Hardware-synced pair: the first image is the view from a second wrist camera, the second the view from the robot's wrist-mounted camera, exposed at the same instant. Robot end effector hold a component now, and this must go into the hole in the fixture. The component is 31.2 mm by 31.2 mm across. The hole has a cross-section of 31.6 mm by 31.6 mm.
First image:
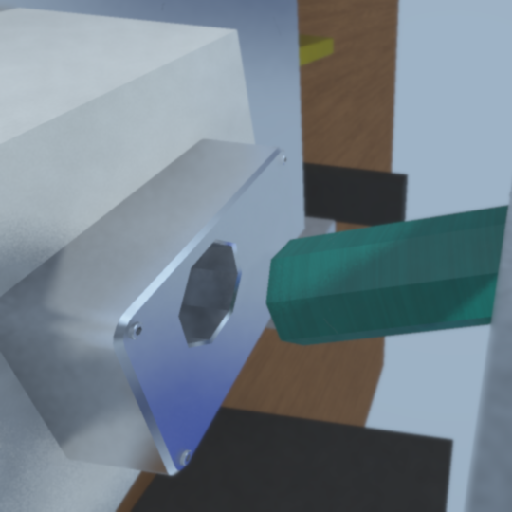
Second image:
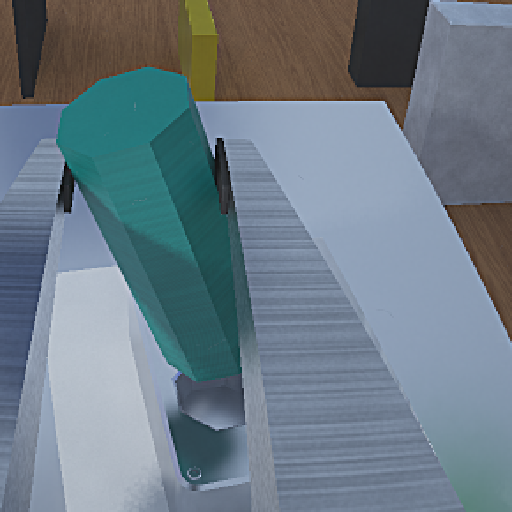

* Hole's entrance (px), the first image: (213, 292)
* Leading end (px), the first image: (297, 291)
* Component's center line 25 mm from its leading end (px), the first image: (369, 282)
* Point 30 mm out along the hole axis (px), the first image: (302, 303)
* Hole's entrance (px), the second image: (224, 387)
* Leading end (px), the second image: (215, 337)
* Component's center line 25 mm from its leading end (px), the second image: (195, 286)
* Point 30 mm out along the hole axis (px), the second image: (232, 330)
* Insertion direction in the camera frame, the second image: [0.03, 0.81, 0.58]
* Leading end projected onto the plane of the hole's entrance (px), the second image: (208, 391)
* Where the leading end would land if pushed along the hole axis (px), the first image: (209, 280)
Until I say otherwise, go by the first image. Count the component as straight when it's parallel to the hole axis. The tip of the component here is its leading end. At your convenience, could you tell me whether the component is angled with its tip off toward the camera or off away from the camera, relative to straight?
Away
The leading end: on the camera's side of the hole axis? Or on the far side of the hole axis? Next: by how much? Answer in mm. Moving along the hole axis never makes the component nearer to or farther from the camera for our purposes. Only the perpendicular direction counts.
Camera's side, 4.6 mm
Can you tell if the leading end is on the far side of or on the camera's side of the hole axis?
Camera's side
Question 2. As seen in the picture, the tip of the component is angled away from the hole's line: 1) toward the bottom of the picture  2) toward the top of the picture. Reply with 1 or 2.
1
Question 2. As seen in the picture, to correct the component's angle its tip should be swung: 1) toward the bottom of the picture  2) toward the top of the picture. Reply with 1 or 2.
2
